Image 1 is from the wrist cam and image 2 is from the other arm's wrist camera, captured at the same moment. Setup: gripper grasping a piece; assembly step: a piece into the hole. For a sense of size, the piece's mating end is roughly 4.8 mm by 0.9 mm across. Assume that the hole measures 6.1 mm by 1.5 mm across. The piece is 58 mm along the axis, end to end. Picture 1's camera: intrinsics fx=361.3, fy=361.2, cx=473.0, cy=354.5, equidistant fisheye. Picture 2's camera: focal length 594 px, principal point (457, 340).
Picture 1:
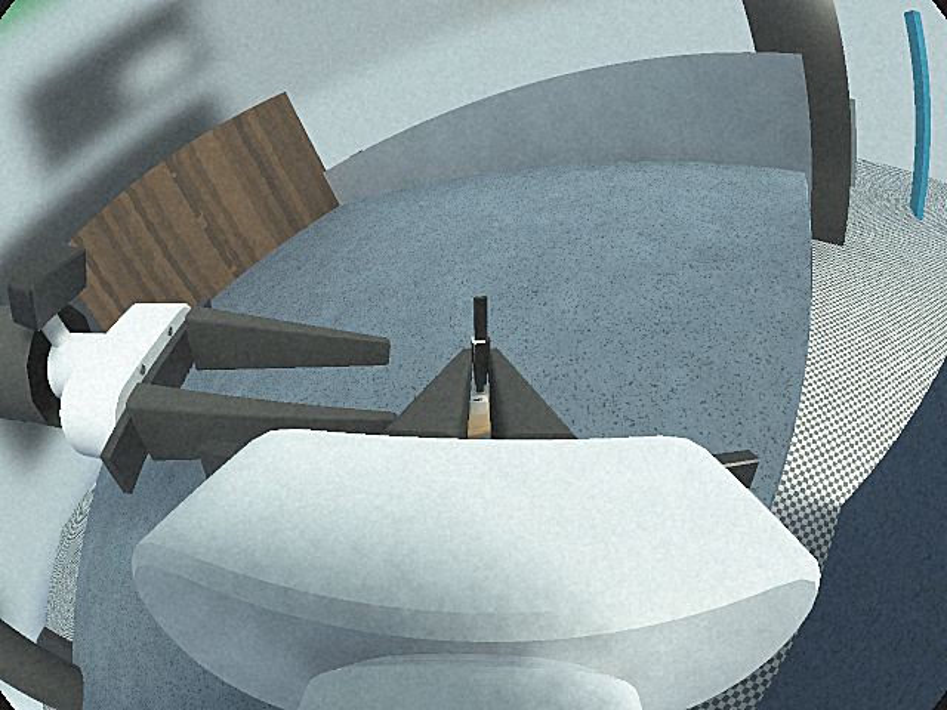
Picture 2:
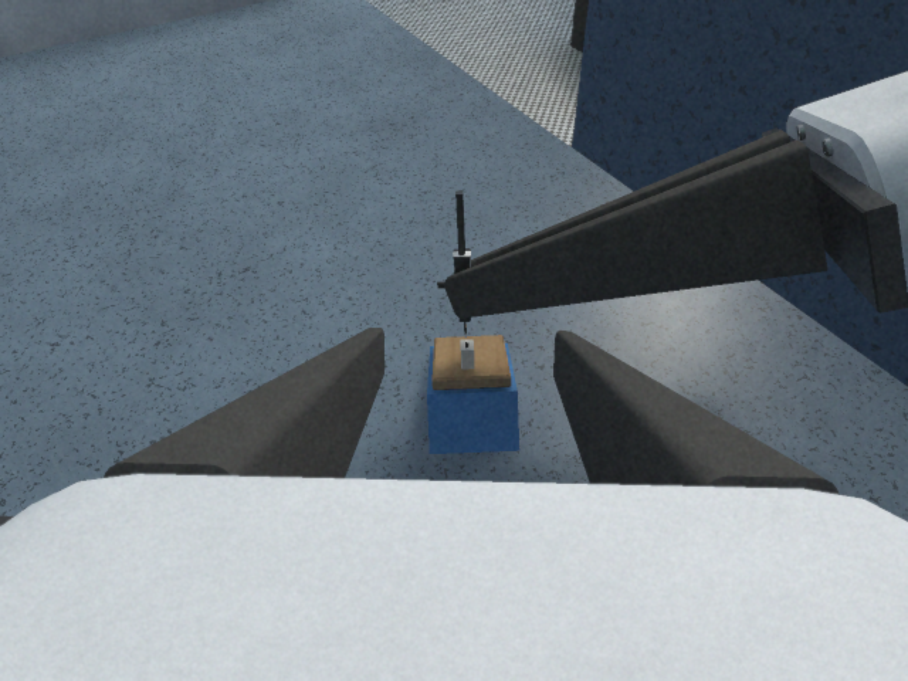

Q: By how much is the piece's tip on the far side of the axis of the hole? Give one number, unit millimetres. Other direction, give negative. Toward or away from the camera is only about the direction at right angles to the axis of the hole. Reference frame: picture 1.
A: 0.8

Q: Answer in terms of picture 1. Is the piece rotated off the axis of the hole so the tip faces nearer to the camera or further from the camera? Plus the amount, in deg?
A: 0 degrees

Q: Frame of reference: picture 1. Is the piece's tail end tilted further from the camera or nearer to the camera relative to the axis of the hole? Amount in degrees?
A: 0 degrees

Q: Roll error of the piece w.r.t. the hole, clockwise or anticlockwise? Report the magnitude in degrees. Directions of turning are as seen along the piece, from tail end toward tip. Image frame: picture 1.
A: Hard to tell from this view: probably between 11 degrees clockwise and 29 degrees anticlockwise. I'd look again from closer, or from another side.
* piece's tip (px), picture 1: (480, 393)
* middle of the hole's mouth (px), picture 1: (478, 399)
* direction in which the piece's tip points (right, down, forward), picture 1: [0.01, 0.84, 0.55]
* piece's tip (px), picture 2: (465, 335)
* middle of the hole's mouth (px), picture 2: (467, 344)
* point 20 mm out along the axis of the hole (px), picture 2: (465, 299)
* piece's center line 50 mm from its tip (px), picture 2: (460, 213)
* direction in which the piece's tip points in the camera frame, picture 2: [0.05, 0.90, 0.44]
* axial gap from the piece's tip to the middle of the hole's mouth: 3.7 mm
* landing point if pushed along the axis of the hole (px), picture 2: (466, 343)
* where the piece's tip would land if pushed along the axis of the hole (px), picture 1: (480, 398)

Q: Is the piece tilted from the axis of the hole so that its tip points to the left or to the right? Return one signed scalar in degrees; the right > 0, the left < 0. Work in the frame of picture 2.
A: 0
